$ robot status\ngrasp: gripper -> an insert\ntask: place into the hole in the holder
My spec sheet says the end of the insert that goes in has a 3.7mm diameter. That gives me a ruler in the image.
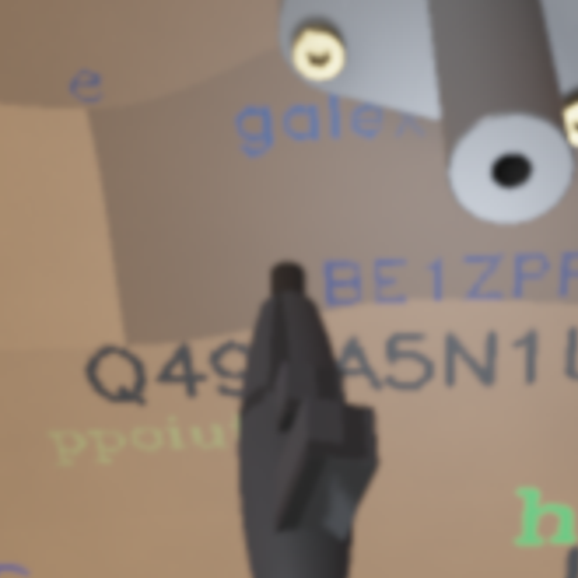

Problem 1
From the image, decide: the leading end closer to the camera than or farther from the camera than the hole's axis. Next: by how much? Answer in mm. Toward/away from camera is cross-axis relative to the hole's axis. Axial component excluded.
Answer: farther, 2.4 mm
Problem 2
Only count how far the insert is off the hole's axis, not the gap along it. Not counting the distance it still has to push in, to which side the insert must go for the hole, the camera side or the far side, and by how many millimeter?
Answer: To the camera side, 2.4 mm.
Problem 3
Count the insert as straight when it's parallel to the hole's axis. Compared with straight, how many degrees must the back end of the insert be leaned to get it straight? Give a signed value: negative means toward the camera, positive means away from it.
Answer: -10.6°
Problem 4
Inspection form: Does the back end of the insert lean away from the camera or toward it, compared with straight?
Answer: The back end leans 10.6° away from the camera.
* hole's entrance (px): [511, 171]
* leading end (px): [287, 273]
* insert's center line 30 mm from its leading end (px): [298, 520]
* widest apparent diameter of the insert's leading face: 37 px
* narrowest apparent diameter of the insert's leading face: 26 px
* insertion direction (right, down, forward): [-0.06, -0.75, 0.66]
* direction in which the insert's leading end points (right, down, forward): [-0.08, -0.85, 0.51]
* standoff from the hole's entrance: 11.3 mm
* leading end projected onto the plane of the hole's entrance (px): [287, 207]
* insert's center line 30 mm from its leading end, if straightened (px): [285, 481]
